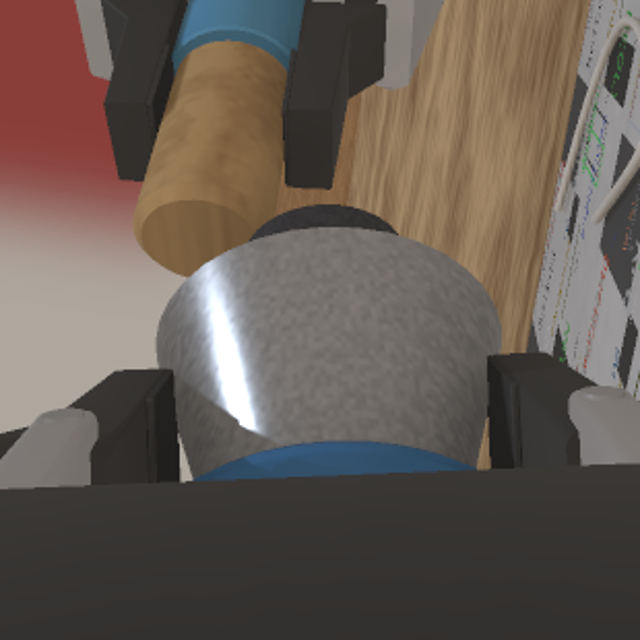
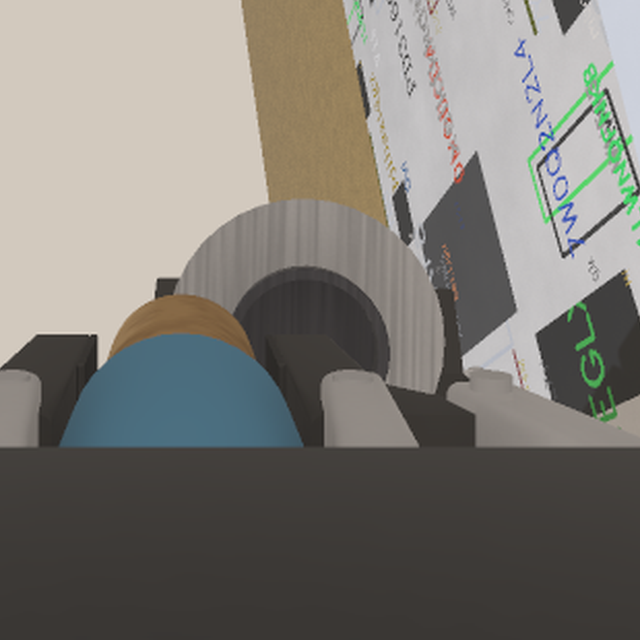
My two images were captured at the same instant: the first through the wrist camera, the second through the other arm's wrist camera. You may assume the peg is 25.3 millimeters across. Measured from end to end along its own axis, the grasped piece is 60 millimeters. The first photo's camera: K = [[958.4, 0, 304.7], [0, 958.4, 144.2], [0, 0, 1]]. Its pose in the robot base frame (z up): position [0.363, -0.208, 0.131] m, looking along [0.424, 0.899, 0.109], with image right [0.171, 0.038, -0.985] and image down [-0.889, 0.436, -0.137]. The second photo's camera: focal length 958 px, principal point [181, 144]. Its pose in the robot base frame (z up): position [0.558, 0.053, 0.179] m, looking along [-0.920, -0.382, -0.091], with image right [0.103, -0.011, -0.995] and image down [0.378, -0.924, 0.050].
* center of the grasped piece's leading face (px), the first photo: [324, 265]
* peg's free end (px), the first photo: [200, 241]
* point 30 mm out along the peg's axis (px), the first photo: [168, 384]
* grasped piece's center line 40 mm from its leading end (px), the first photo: [333, 465]
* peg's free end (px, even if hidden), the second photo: [181, 363]
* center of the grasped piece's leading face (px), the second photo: [306, 351]
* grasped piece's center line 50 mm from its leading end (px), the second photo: [300, 319]
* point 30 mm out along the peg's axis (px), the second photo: [181, 330]
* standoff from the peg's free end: 2.8 mm
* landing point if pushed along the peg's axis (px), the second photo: [309, 354]
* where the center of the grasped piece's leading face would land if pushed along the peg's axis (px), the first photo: [325, 253]
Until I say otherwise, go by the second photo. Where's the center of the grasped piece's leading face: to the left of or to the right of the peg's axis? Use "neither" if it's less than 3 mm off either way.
right
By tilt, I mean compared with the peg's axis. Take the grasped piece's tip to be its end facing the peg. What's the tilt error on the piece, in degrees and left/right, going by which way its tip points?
5.7° left
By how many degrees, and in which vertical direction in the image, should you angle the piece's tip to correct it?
4.0° down
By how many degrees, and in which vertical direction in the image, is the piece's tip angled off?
4.0° up
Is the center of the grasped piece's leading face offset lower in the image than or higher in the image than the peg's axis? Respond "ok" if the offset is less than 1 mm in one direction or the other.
higher
